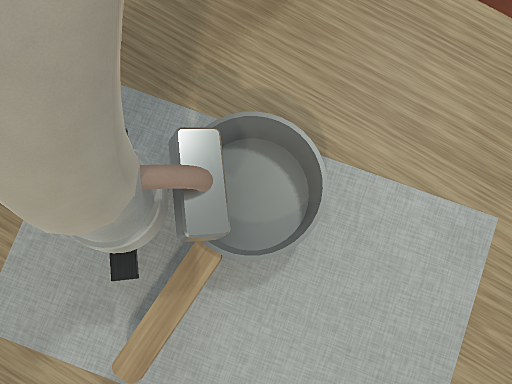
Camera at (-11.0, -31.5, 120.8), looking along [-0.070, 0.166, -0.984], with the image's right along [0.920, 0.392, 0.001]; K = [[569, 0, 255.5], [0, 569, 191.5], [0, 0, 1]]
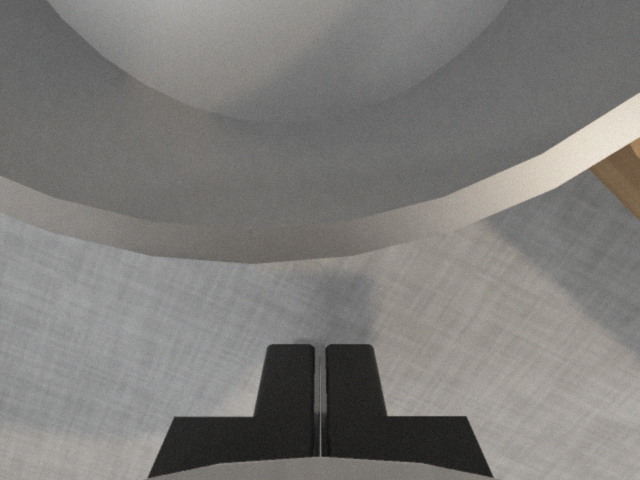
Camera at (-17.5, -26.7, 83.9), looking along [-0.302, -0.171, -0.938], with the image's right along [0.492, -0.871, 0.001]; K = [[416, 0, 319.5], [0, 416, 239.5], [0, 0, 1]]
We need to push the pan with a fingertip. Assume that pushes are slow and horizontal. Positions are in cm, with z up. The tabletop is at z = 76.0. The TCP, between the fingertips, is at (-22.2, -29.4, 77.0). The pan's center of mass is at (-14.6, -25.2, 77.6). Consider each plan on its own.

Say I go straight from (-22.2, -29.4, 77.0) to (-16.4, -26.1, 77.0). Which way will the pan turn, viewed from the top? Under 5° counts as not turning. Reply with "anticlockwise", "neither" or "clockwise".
neither

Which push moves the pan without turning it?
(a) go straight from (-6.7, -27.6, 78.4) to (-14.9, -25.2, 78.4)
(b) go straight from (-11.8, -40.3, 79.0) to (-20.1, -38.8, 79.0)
(a)

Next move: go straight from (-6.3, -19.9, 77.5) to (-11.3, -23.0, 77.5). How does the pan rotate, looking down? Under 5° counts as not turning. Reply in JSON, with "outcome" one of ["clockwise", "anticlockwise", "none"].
{"outcome": "none"}
